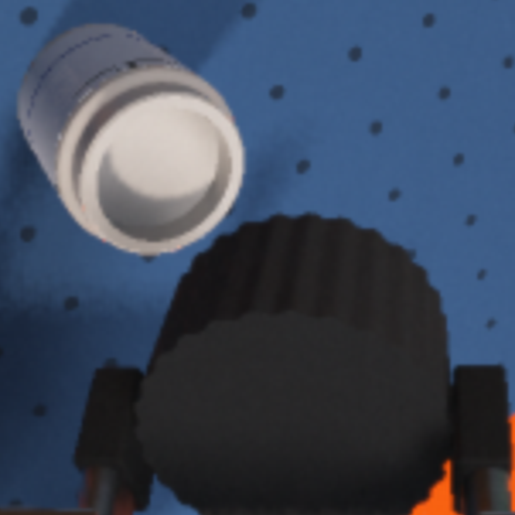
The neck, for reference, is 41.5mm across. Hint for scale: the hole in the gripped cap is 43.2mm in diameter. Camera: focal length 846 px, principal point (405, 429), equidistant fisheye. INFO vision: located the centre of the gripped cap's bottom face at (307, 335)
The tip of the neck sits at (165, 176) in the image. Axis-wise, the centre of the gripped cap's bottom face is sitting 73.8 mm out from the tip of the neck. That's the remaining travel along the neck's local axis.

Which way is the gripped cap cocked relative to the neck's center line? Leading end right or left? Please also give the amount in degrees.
Right, 33°
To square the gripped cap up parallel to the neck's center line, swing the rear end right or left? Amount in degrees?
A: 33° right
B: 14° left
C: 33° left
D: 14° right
A
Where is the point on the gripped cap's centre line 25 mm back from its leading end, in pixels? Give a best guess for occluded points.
(292, 436)
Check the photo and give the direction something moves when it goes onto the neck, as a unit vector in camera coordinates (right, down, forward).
[-0.54, -0.58, 0.61]
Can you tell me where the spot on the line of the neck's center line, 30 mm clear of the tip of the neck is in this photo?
(212, 227)
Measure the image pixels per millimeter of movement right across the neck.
4.1
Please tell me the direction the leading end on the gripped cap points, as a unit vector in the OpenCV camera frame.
[0.00, -0.68, 0.73]
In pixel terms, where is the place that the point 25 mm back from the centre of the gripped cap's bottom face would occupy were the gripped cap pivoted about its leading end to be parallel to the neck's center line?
(384, 419)
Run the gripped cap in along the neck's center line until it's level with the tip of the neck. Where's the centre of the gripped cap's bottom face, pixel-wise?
(165, 178)
